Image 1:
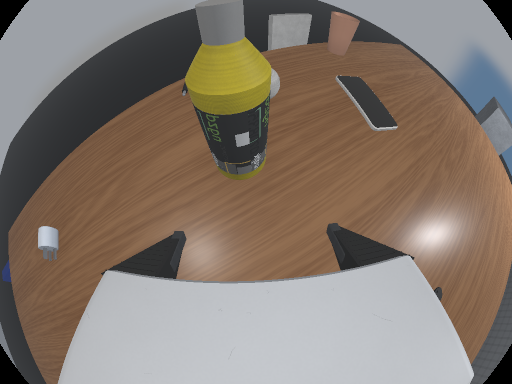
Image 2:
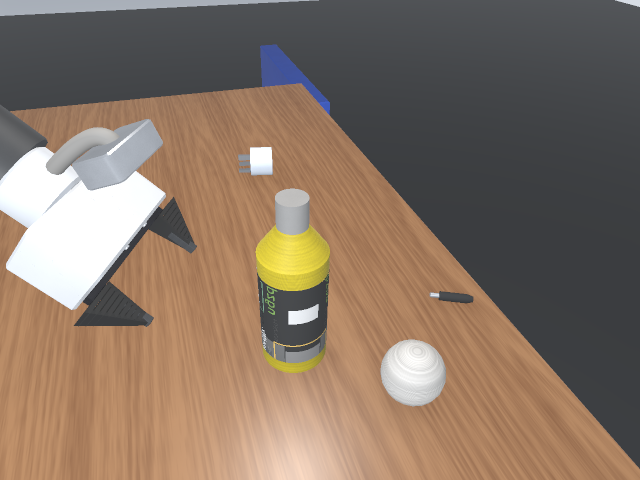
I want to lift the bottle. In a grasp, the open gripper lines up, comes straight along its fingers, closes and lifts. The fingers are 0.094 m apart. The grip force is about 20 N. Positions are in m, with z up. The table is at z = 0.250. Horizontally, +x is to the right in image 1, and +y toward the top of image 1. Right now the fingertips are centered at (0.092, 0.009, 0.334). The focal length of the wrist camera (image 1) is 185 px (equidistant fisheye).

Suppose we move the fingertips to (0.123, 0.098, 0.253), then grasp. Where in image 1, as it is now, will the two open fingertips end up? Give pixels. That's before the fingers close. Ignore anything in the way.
(243, 170) and (318, 168)

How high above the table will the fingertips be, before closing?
0.003 m

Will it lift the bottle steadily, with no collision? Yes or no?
No

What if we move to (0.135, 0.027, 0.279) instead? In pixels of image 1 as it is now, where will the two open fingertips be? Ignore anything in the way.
(252, 225) and (344, 218)

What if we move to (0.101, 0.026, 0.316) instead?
(207, 216) and (328, 210)

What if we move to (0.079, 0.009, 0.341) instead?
(163, 232) and (311, 226)

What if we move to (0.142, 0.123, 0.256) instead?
(259, 152) and (329, 150)

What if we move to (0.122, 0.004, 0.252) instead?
(240, 251) and (326, 244)

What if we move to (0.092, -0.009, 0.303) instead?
(198, 261) and (315, 256)

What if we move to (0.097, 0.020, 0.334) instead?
(194, 218) and (332, 211)
